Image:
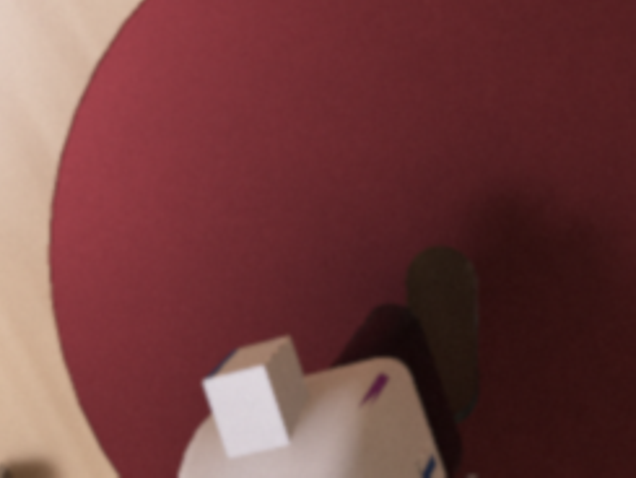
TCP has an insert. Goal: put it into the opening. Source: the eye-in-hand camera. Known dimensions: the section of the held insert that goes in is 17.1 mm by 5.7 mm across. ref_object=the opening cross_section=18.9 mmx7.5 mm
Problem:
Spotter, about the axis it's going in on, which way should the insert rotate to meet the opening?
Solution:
Clockwise
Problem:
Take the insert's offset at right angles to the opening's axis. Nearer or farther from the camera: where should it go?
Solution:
nearer
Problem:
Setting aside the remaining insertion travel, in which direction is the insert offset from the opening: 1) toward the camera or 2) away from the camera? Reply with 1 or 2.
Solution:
2
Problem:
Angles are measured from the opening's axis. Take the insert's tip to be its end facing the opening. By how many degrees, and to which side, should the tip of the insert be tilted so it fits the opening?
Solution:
17° to the left
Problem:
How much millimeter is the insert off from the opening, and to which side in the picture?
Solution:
3.2 mm to the left
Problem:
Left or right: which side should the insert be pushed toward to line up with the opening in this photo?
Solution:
right
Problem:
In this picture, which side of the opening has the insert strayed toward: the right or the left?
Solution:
It has strayed toward the left.
